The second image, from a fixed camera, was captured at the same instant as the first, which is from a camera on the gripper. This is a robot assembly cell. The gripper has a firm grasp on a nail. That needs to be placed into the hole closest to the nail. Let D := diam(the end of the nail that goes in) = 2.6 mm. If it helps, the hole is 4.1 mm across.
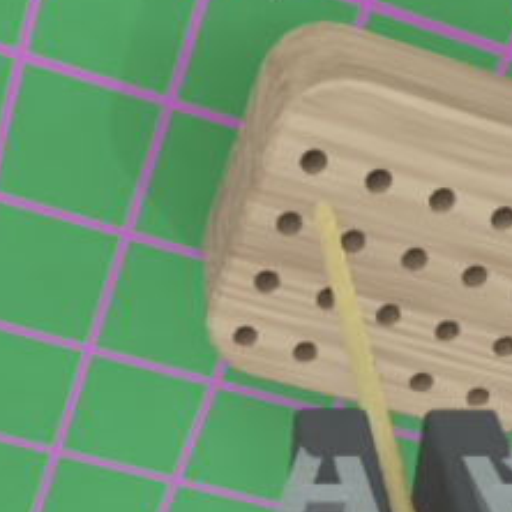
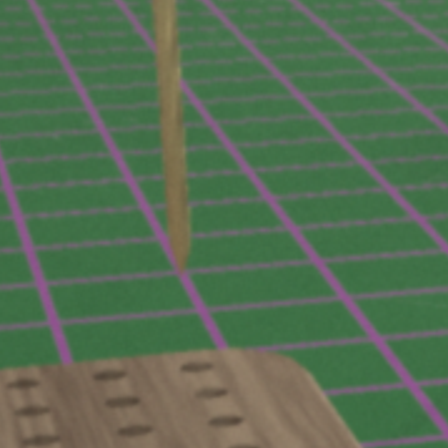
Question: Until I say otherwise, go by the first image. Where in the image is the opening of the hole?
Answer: (313, 162)
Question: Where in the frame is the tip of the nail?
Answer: (319, 201)
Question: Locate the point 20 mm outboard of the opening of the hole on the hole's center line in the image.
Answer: (329, 220)
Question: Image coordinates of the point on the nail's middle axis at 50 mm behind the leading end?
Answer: (370, 398)
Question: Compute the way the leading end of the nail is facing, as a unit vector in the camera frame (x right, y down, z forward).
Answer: [-0.03, -0.57, 0.82]
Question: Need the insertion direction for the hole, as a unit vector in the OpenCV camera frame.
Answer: [-0.03, -0.57, 0.82]
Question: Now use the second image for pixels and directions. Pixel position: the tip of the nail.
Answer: (181, 275)
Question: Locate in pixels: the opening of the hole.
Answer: (195, 366)
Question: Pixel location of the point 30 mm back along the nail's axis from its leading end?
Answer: (165, 26)
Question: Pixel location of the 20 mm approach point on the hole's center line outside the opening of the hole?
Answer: (185, 208)
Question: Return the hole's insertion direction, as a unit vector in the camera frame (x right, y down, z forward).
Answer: [0.01, 0.93, 0.38]
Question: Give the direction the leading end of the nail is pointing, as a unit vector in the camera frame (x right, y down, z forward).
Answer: [0.01, 0.93, 0.38]
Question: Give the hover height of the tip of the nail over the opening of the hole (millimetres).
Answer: 11.7 mm
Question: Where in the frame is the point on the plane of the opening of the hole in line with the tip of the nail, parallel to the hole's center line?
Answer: (187, 367)
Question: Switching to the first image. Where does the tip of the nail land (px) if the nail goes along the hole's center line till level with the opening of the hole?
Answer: (311, 168)
